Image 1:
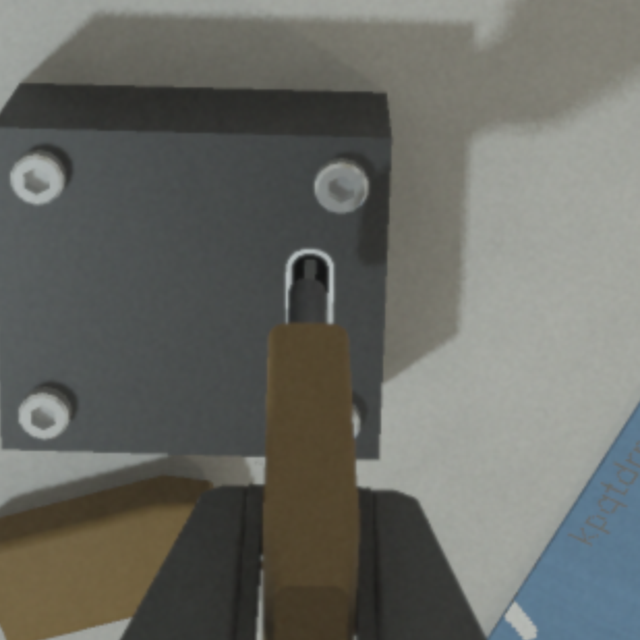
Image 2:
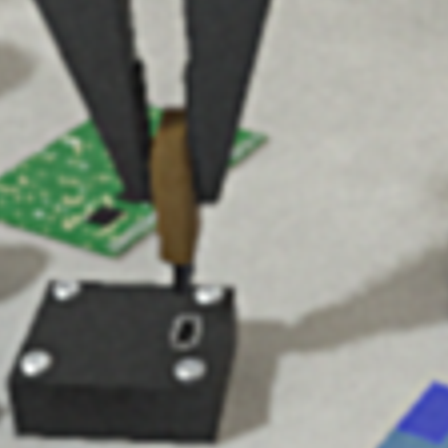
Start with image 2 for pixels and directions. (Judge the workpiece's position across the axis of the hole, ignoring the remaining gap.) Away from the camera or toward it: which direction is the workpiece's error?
Away from the camera.
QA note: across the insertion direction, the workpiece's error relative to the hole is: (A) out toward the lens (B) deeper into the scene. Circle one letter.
B
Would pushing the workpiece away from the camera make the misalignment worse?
Yes
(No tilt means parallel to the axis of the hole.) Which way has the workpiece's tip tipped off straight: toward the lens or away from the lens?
Away from the lens, by 8°.
